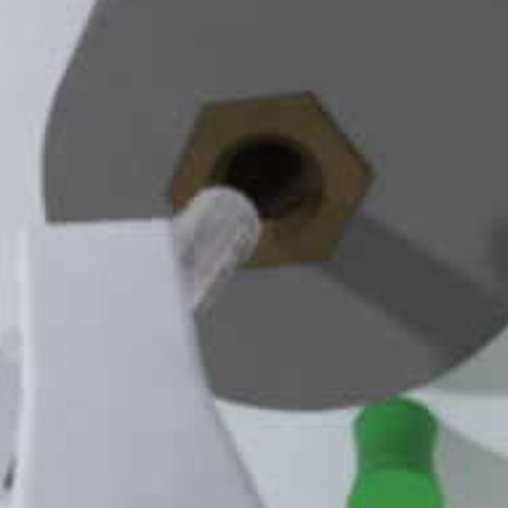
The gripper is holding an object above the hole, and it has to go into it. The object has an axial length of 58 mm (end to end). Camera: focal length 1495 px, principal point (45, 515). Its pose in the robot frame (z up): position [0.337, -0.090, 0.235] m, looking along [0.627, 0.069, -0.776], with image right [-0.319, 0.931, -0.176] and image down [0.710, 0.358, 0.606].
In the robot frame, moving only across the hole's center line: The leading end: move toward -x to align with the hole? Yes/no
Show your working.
Move to the right ≈ 4.6 mm, along [-0.26, 0.96, 0.00]
Move away from the viewer ≈ 0.1 mm, along [0.96, 0.26, 0.00]
x: 4.6 × -0.26 + 0.1 × 0.96 = -1.1 mm
=> Yes
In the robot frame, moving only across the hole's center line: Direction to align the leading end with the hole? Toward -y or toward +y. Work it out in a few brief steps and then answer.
Move to the right ≈ 4.6 mm, along [-0.26, 0.96, 0.00]
Move away from the viewer ≈ 0.1 mm, along [0.96, 0.26, 0.00]
y: 4.6 × 0.96 + 0.1 × 0.26 = 4.4 mm
=> +y
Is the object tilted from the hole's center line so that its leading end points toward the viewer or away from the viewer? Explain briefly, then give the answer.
Leading end at (223, 224)
10 mm back along its center line: (197, 254)
If it were straight, that would be at (216, 262)
The difference has a component of 4.0 px toward the viewer
At about 7.52 px/mm, that's 4.0 / 7.52 = 0.5 mm
Its tail end leans asin(0.5 / 10) = 3° that way, so its leading end points away from the viewer
=> Away
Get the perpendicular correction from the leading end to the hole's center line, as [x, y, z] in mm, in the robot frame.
[-1.1, 4.5, 0.0]
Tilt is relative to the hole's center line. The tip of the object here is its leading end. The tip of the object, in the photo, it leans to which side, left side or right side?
right
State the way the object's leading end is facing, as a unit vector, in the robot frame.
[-0.01, 0.24, -0.97]
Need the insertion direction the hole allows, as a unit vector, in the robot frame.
[0.00, 0.00, -1.00]
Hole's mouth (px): (266, 188)
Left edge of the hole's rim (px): (222, 182)
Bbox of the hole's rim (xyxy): [222, 147, 309, 227]
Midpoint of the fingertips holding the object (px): (99, 365)
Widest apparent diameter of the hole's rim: 87 px
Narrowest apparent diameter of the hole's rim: 80 px
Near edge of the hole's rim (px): (272, 147)
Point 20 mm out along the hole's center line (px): (255, 261)
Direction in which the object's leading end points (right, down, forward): [0.40, -0.51, 0.76]
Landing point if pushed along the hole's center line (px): (230, 182)
